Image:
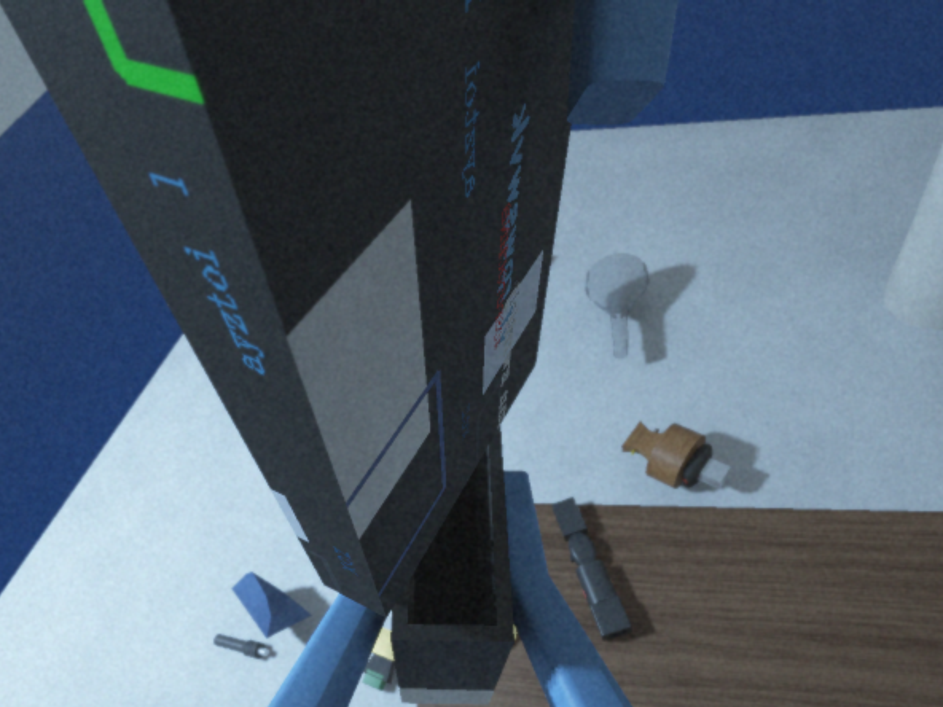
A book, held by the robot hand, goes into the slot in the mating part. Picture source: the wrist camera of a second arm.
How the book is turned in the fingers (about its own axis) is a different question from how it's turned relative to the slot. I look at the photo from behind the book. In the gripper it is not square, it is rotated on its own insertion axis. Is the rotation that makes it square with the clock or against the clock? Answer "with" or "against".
against
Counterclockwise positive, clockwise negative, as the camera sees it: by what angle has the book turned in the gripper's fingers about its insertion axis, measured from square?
-28°
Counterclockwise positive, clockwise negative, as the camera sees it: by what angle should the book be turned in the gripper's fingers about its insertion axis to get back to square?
28°
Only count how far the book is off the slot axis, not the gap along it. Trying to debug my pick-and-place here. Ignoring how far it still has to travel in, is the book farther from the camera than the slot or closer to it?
Closer
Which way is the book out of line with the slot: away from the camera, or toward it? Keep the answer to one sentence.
It is out of line toward the camera.
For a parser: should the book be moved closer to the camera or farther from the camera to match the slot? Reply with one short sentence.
It should be moved farther from the camera.
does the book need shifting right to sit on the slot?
yes
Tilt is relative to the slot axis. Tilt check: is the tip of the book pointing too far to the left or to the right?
right
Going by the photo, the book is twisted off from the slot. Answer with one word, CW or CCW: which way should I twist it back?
CCW
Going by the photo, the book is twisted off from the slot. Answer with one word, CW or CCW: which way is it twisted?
CW
